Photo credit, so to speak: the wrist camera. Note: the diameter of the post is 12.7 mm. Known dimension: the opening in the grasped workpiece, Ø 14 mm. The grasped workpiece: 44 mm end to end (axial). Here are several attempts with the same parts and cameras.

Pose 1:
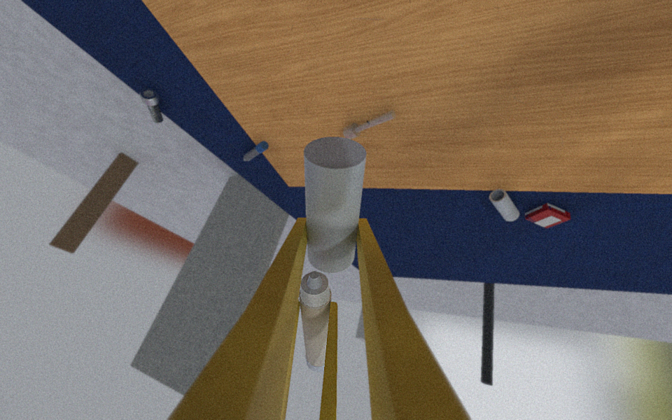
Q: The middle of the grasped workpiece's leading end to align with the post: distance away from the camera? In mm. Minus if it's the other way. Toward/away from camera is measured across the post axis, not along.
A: -0.1
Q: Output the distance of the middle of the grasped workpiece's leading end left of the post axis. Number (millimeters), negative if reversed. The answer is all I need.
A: -6.7
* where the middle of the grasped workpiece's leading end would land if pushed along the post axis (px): (330, 273)

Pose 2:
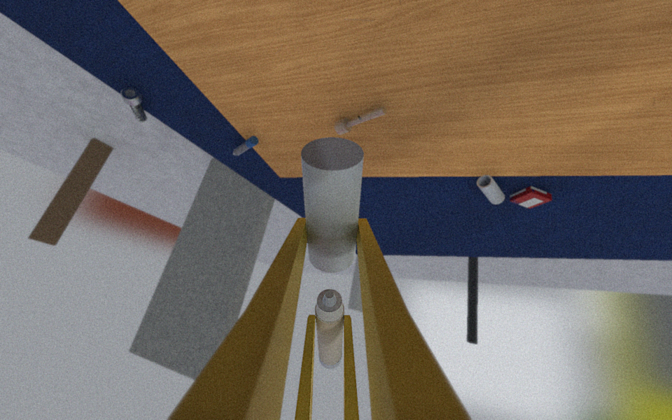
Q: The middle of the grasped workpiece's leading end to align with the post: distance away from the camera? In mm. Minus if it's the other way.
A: -1.7
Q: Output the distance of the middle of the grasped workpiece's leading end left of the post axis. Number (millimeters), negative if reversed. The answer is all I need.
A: -1.2
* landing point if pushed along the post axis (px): (332, 290)

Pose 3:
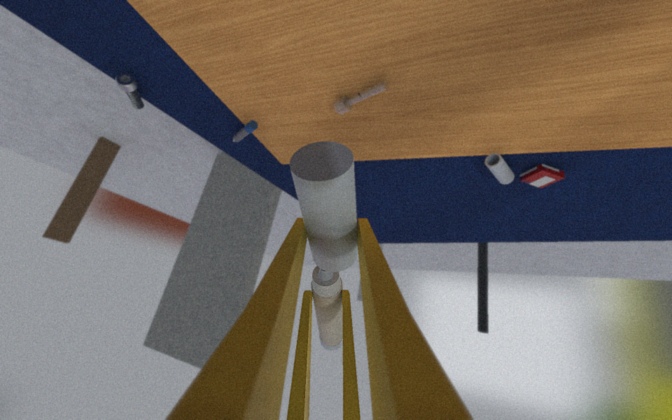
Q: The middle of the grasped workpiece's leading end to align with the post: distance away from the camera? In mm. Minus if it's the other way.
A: 0.7
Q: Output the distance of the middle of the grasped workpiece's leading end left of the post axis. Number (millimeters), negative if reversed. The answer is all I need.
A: -4.4
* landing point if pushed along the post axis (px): (336, 267)

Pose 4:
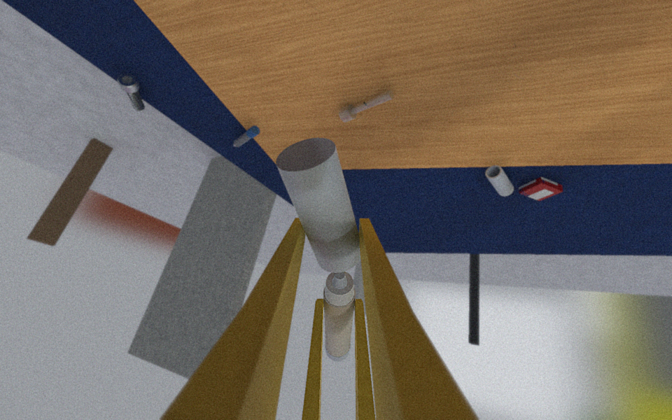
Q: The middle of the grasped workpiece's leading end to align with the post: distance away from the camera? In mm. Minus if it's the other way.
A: -1.9
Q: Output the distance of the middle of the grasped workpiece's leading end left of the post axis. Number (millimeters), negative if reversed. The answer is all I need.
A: 0.2
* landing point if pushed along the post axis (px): (339, 270)

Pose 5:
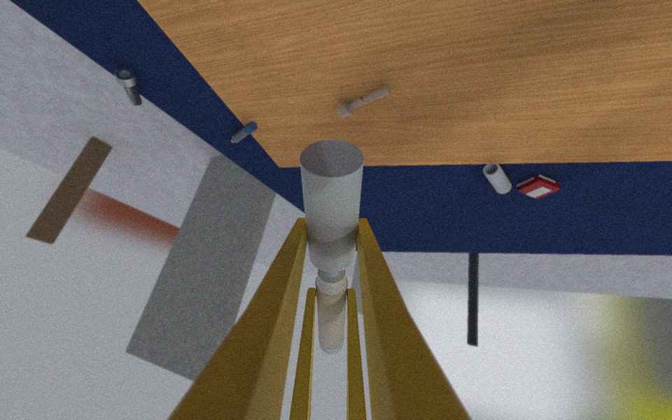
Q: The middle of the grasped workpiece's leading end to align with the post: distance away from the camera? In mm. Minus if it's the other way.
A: -0.2
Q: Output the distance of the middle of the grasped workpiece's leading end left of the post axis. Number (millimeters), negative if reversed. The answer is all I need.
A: -0.1
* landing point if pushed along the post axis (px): (332, 262)

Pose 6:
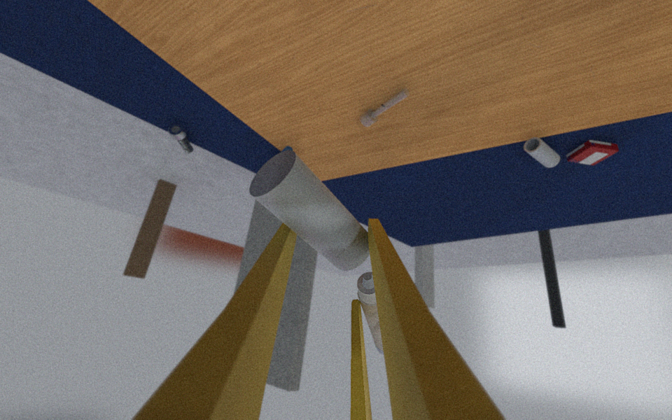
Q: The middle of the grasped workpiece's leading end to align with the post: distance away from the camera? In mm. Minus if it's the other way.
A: 3.5
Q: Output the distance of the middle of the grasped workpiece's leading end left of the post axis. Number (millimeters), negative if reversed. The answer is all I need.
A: 2.8
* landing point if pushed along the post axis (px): (363, 285)

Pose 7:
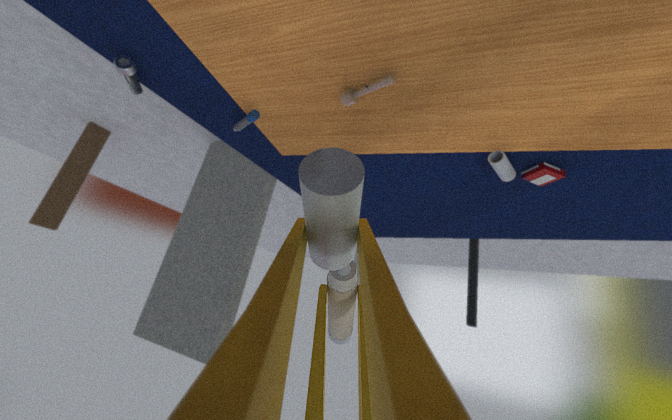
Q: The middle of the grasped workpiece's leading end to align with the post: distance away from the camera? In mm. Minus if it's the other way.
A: -0.5
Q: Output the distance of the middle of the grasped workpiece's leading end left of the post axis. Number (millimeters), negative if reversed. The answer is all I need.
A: 4.6
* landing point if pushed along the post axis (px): (332, 260)
